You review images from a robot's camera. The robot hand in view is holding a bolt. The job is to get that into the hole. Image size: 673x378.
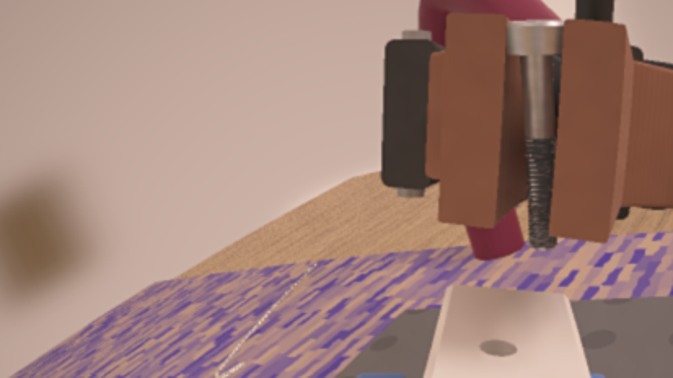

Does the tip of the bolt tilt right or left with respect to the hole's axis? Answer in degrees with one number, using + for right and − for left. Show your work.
Tip at [543, 245]
20 mm back along its center line: [535, 40]
If it were straight, that would be at [558, 41]
The difference has a component of 23.4 px left
At about 11.04 px/mm, that's 23.4 / 11.04 = 2.1 mm
Its back end leans asin(2.1 / 20) = 6° that way, so its tip points right
=> 6
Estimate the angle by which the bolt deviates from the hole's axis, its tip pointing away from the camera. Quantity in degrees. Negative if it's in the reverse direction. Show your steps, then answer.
If it were straight, the bolt would be seen about 75° from end-on
It's seen about 66° from end-on
Its back end leans 75 - 66 = 9° towards the camera, so its tip points away from the camera
=> 9
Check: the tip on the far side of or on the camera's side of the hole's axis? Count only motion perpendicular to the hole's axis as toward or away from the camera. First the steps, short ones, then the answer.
Tip at [543, 245], hole at [498, 347]
Gap along the axis ≈ 9.6 mm
Pushed straight in, it lands at [533, 332]
Its miss has a component of 19.0 px away from the camera
Scale that way ≈ 4.05 px/mm
Offset = 19.0 / 4.05 = 4.7 mm
=> Far side
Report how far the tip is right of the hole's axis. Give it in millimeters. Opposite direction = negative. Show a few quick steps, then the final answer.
Tip at [543, 245], hole at [498, 347]
Gap along the axis ≈ 9.6 mm
Pushed straight in, it lands at [533, 332]
Its miss has a component of 32.8 px right
Scale that way ≈ 9.76 px/mm
Offset = 32.8 / 9.76 = 3.4 mm
=> 3.4
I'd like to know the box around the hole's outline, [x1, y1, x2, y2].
[479, 339, 517, 356]
